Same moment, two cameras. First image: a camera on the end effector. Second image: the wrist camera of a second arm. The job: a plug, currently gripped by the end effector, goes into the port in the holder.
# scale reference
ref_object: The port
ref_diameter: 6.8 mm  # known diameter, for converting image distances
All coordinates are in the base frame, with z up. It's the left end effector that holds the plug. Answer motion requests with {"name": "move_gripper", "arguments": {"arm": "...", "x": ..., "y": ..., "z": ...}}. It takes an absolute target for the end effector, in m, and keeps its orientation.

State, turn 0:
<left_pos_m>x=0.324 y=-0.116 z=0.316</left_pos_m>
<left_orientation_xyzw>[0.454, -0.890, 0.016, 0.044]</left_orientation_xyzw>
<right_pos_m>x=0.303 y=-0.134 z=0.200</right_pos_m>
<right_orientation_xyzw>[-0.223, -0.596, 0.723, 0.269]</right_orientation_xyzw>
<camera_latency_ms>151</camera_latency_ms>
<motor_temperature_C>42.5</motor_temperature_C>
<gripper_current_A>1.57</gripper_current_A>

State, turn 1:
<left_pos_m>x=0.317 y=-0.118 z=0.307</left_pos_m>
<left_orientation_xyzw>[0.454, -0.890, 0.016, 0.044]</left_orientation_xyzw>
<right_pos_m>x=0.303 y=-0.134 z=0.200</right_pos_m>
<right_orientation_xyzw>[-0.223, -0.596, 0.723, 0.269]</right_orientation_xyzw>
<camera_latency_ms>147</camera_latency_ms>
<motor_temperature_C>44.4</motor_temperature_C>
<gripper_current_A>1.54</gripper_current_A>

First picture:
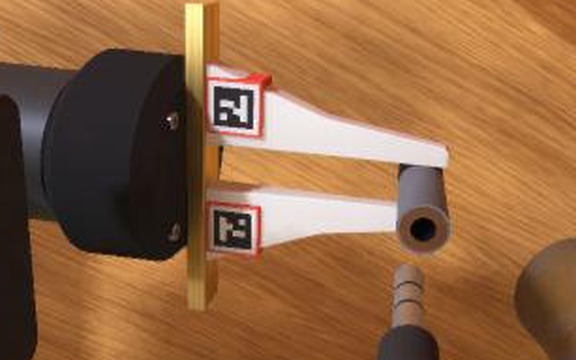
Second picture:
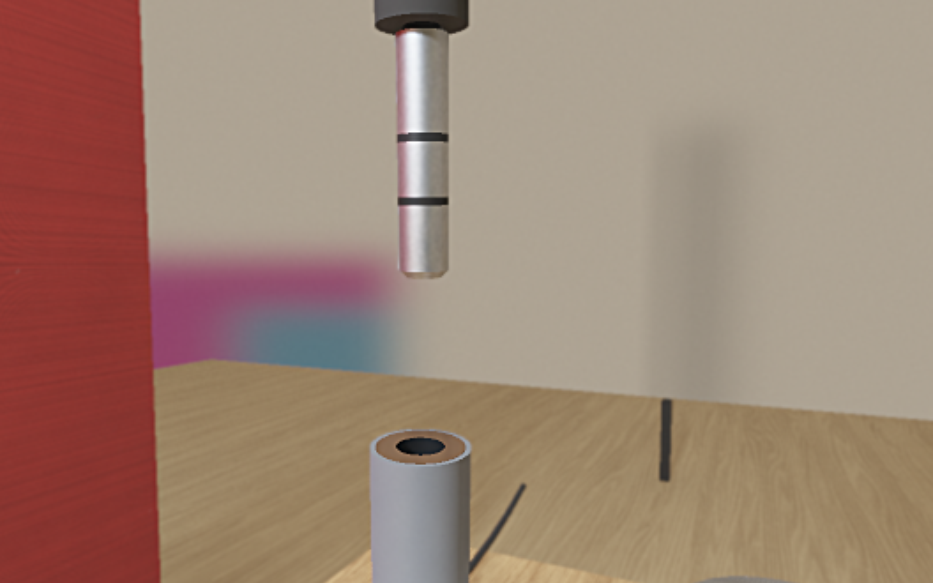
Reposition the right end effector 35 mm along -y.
{"name": "move_gripper", "arguments": {"arm": "right", "x": 0.303, "y": -0.169, "z": 0.200}}
